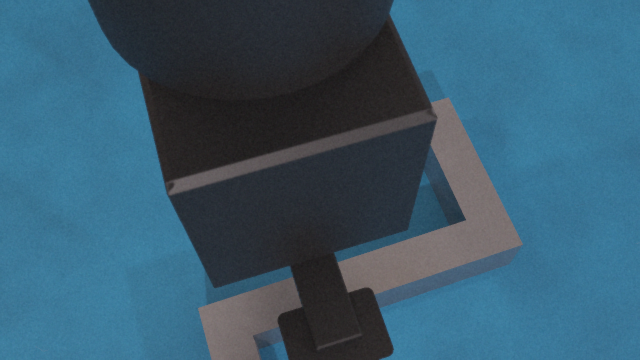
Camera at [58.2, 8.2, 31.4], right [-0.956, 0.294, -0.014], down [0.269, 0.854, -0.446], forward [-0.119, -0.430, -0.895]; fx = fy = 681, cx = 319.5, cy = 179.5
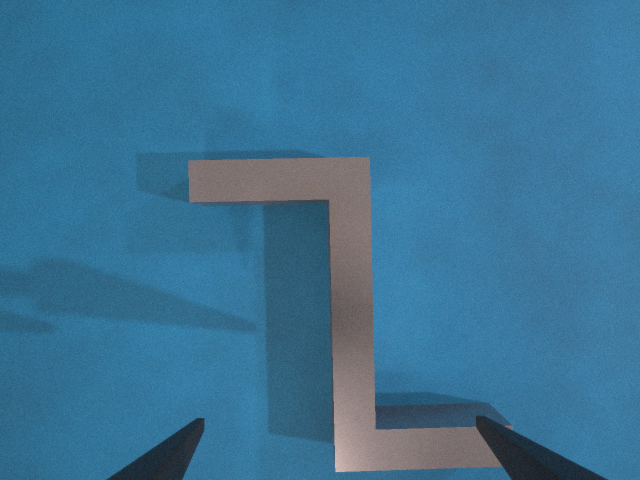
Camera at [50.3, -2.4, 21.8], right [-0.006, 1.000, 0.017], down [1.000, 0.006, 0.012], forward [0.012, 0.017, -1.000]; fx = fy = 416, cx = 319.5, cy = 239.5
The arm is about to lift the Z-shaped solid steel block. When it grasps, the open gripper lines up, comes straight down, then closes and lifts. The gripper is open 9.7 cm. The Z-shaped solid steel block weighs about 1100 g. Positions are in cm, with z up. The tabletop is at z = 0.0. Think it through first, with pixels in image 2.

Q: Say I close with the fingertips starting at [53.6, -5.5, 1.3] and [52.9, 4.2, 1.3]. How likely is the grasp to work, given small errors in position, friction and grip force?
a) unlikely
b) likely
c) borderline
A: Open fingertips: [250, 301] and [446, 288]
Their height above the table: 1.3 cm
Way in: clear.
The fingers overlap it by 1.3 cm from their tips.
Width at the pads: 1.9 cm
Once gripped, the pads press on it head-on.
Weight: about 1100 g
Center of mass: [349, 309], 0.8 cm horizontally from the middle of where it's gripped
The pads can hold that.
Answer: b
